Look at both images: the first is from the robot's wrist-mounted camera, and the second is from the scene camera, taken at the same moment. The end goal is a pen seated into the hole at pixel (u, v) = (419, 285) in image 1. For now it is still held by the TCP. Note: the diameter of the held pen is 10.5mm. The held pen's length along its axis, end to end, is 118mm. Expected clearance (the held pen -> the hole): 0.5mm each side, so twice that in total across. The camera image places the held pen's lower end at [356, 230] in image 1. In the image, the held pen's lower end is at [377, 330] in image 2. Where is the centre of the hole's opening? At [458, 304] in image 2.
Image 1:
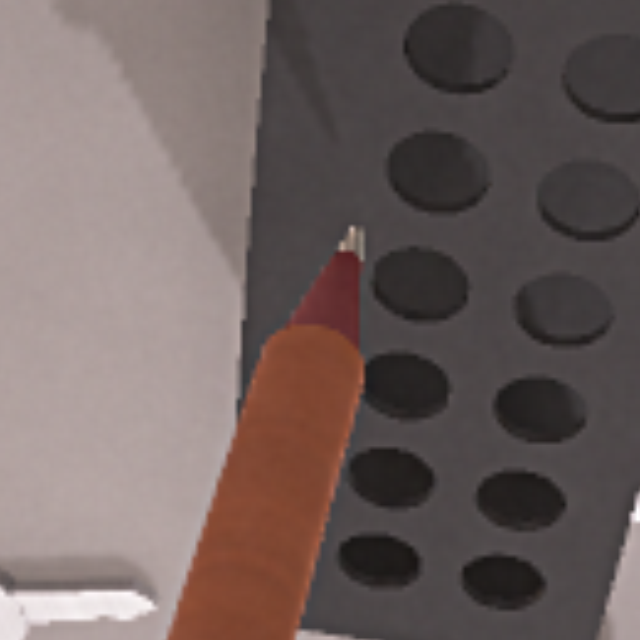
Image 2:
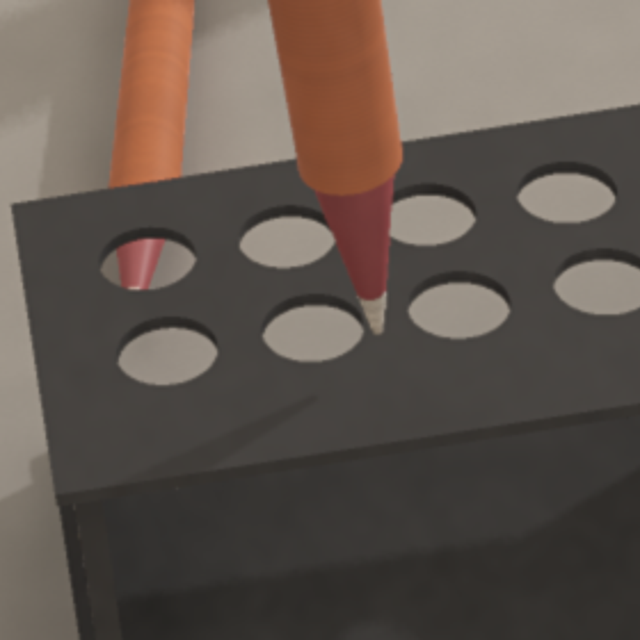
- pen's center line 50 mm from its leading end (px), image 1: [258, 545]
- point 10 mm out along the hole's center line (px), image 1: [407, 345]
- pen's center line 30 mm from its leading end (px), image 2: [343, 115]
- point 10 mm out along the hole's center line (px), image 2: [459, 234]
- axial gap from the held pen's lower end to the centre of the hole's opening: 4.8 mm
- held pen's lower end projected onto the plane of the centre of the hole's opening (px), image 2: [378, 363]
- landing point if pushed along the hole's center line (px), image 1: [363, 202]
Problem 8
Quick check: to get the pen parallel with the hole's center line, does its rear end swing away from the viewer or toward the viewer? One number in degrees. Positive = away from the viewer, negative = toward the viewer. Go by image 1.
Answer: 6.1
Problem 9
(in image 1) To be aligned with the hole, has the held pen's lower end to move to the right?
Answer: yes
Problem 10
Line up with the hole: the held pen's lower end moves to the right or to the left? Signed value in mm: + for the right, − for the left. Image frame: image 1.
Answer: 8.3
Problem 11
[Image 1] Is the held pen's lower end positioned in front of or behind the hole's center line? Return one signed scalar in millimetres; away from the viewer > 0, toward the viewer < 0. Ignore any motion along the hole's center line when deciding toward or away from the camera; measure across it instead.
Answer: -10.1
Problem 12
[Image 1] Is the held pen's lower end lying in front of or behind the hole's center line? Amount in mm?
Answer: in front, 10.1 mm
